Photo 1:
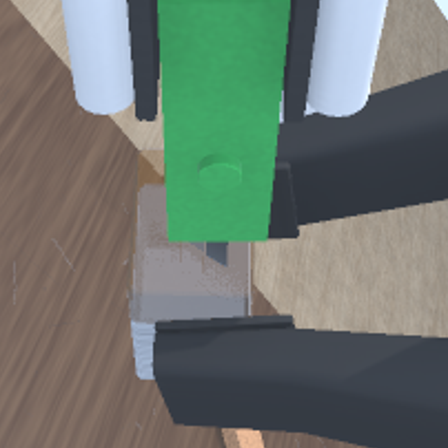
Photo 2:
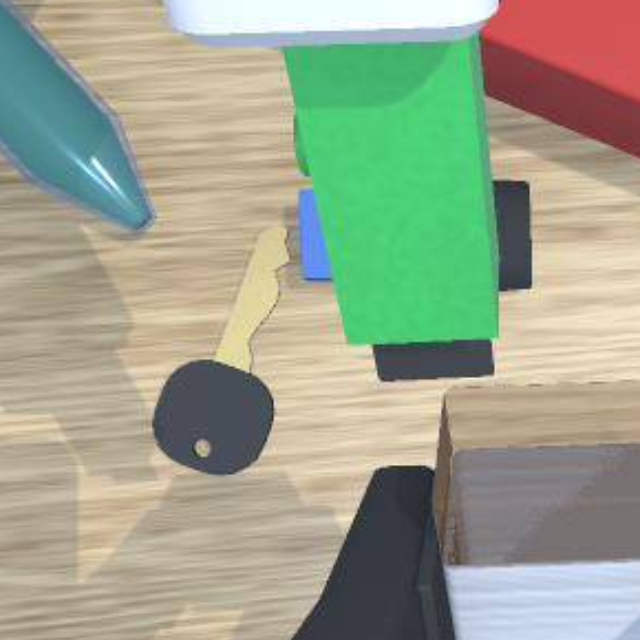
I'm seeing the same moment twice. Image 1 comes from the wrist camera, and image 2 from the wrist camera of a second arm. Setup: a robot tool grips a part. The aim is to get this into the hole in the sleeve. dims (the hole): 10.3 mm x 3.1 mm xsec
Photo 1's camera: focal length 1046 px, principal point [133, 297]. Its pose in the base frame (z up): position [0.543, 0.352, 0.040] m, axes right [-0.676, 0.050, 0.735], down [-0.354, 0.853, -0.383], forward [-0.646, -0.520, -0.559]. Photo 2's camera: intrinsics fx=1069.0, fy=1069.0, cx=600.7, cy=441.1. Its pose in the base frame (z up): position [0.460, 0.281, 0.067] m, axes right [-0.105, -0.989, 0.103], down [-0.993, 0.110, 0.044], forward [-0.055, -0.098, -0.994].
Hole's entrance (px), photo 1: [192, 217]
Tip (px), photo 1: [216, 236]
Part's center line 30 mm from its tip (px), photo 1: [221, 45]
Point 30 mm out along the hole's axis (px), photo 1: [190, 46]
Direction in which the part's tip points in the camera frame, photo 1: [0.05, 0.52, 0.85]
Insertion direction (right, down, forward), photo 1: [0.05, 0.52, 0.85]
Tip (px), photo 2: [438, 370]
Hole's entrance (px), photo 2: [569, 437]
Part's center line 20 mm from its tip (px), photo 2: [401, 126]
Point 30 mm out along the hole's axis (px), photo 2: [554, 104]
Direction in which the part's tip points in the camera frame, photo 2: [0.02, 0.74, 0.67]
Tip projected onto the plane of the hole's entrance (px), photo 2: [452, 465]
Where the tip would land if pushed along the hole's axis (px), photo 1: [215, 283]

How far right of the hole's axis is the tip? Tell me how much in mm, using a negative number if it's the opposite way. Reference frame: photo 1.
+3

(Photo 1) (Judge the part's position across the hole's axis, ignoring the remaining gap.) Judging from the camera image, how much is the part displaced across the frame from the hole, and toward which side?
3 mm toward the right

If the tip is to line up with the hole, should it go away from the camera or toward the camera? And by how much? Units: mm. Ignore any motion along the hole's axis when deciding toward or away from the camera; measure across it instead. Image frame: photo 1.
Away, 10 mm

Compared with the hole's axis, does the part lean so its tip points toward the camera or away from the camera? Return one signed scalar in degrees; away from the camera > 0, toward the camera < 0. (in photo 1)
0
